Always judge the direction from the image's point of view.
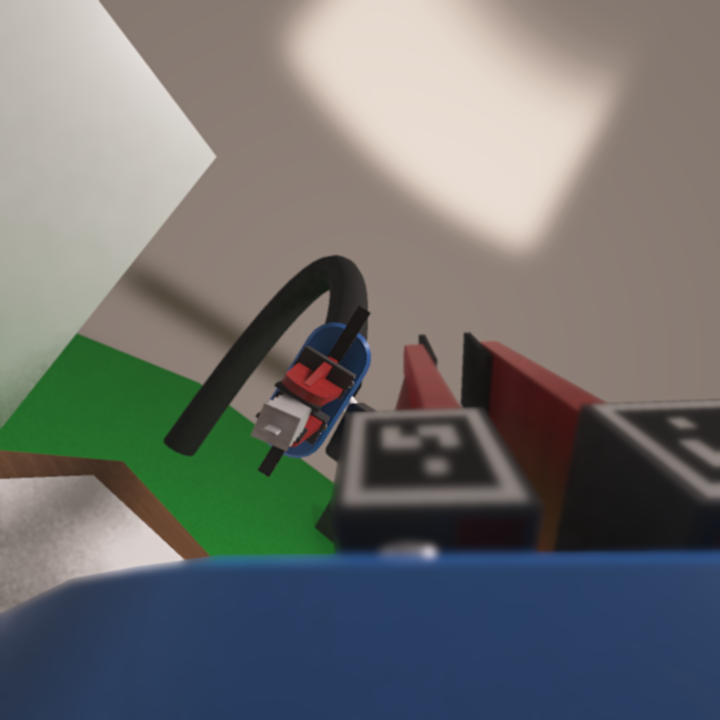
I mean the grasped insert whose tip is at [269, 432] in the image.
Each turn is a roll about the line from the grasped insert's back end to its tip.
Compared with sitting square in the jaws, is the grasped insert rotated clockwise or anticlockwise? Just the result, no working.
anticlockwise

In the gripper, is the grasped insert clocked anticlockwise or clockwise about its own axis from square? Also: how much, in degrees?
9° anticlockwise
